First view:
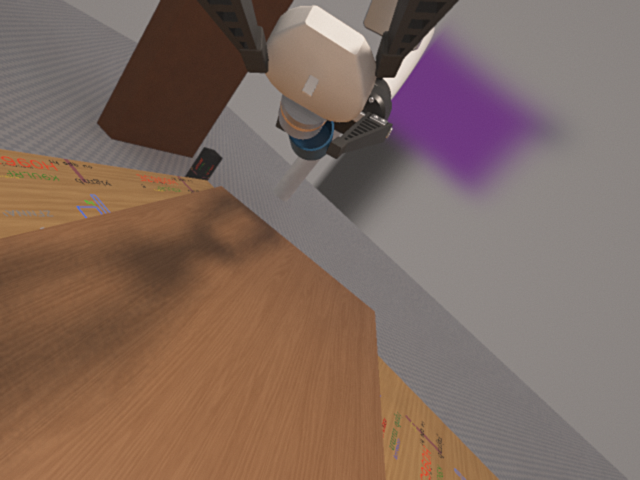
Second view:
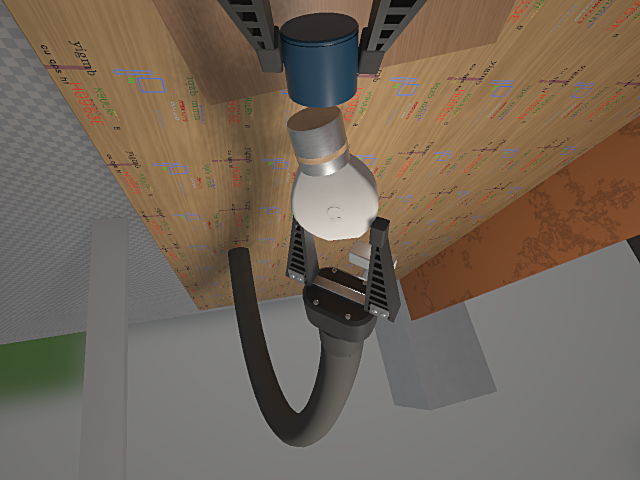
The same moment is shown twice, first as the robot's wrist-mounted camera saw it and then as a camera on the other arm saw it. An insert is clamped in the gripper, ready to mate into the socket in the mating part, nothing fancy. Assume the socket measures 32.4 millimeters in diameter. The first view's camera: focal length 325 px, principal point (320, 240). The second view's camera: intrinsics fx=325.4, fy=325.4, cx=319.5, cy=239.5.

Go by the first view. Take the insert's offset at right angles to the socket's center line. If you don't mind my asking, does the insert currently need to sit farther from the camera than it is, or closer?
closer
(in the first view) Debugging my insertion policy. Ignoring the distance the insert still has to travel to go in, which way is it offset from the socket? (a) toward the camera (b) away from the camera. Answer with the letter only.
b
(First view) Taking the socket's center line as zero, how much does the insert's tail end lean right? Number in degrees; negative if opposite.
12
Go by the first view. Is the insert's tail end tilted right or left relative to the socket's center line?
Right
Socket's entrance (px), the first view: (310, 127)
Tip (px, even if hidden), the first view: (300, 117)
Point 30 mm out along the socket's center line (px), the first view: (309, 110)
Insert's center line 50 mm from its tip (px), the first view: (315, 81)
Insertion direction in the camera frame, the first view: [-0.01, 0.02, 1.00]
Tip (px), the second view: (313, 116)
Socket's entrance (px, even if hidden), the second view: (322, 89)
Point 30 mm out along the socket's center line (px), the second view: (325, 140)
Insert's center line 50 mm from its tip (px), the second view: (332, 189)
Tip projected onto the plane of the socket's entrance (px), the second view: (310, 88)
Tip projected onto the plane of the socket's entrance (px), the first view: (301, 126)
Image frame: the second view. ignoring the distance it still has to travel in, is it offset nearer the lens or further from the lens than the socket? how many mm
further from the lens, 3 mm
